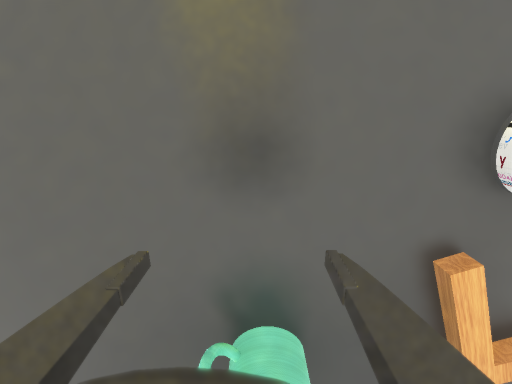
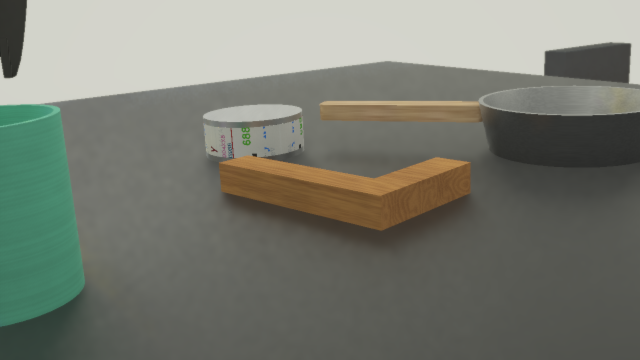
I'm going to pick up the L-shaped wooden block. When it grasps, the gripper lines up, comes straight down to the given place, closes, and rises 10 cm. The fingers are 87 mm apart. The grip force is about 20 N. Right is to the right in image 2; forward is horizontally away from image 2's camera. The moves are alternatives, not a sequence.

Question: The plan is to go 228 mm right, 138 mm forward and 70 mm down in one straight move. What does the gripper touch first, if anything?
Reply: The can

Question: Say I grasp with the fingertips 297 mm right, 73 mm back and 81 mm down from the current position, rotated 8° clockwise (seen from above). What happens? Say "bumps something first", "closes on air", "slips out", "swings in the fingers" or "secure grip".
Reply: slips out

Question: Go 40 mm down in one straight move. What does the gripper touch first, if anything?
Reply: Nothing
